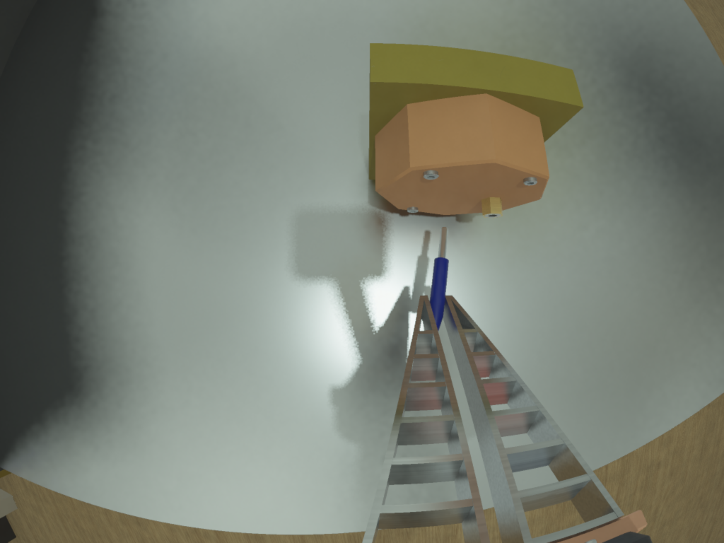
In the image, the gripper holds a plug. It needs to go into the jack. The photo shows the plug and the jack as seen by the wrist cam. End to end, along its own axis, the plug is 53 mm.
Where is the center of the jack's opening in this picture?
(492, 215)

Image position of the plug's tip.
(444, 228)

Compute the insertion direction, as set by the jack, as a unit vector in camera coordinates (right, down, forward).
[0.00, -1.00, 0.08]

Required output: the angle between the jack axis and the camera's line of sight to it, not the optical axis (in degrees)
77 deg

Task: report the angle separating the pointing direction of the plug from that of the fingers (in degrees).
44 deg

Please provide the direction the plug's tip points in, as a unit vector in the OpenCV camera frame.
[0.17, -0.93, 0.32]

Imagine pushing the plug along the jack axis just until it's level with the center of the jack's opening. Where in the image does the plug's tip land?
(444, 218)

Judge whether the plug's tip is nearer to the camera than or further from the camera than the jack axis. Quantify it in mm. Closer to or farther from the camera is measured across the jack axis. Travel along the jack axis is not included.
Further, 2.3 mm

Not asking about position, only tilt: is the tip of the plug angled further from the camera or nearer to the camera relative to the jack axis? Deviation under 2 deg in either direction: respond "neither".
Further

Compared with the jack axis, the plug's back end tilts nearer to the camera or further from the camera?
Nearer

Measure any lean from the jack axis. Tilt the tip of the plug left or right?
Left

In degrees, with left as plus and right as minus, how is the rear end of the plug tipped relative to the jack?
+5°
